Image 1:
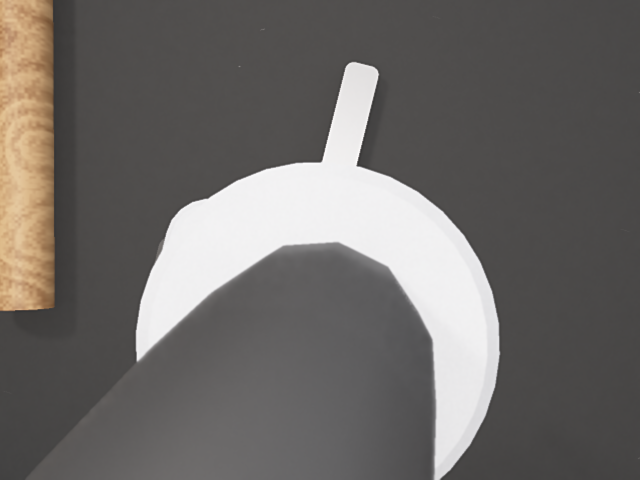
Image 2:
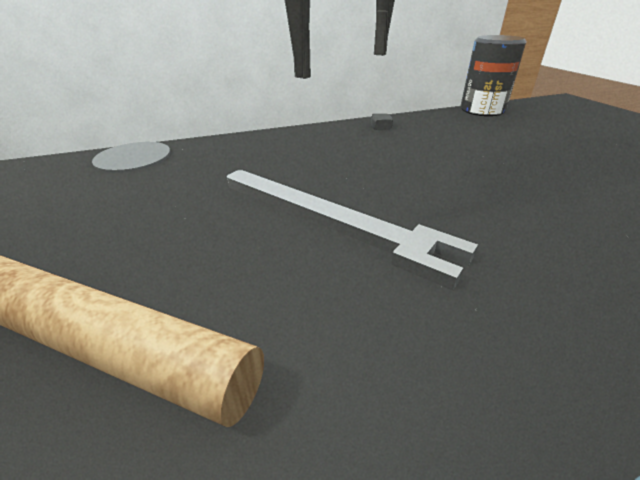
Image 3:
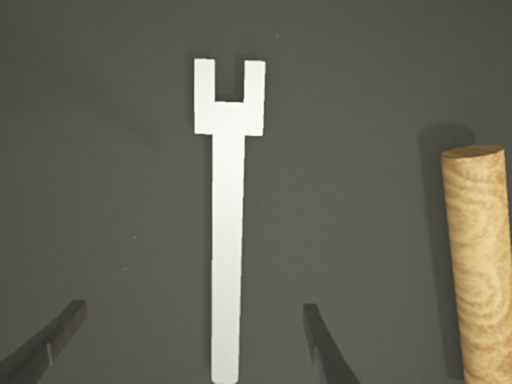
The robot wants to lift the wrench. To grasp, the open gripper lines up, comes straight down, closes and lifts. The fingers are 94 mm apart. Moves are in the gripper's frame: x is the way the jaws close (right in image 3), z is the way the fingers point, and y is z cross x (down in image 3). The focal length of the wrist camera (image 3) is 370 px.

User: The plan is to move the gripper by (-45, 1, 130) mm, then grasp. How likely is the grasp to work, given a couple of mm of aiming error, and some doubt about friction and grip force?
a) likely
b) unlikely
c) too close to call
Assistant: b
